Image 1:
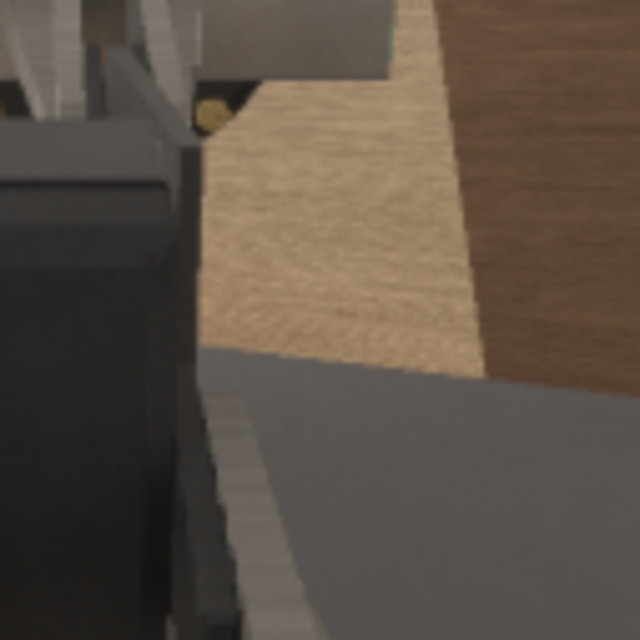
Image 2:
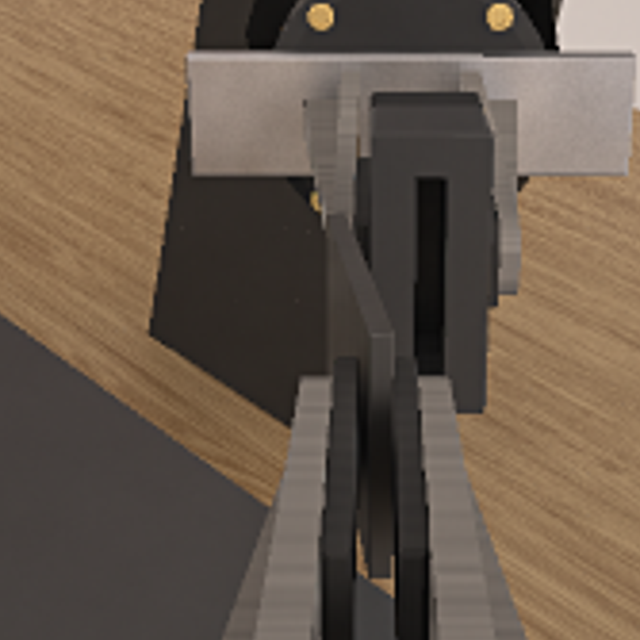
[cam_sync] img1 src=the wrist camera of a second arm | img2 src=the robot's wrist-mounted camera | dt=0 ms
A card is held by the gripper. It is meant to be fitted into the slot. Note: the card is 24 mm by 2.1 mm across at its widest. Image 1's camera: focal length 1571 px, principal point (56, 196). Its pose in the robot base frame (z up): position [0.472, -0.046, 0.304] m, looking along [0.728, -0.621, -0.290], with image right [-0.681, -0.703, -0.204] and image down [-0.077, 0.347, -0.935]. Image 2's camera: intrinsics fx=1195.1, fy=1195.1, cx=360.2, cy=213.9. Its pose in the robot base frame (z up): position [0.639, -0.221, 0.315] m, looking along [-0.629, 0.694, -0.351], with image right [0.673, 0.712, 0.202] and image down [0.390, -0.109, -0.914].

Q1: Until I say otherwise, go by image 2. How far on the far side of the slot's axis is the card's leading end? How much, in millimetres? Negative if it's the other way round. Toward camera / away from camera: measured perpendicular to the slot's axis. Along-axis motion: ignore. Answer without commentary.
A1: -0.6
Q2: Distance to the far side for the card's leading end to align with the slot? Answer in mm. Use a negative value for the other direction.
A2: 0.6
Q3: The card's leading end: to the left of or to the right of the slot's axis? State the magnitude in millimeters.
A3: 10.8 mm left
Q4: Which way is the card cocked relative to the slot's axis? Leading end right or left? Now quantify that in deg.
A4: 8.7° left
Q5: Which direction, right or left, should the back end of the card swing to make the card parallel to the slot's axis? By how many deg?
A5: 8.7° left
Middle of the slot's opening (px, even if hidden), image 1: (56, 348)
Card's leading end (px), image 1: (187, 285)
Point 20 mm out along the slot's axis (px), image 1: (56, 251)
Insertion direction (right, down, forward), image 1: [0.00, 0.33, -0.94]
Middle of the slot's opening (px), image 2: (429, 280)
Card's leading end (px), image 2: (336, 315)
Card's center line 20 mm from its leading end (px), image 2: (362, 397)
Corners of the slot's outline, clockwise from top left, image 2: (416, 179), (446, 179), (442, 376), (413, 376)
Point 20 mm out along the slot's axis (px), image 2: (437, 351)
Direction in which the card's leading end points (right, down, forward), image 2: [-0.14, -0.31, 0.94]
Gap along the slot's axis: 11.4 mm
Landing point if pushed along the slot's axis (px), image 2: (339, 277)
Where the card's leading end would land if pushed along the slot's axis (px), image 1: (199, 343)
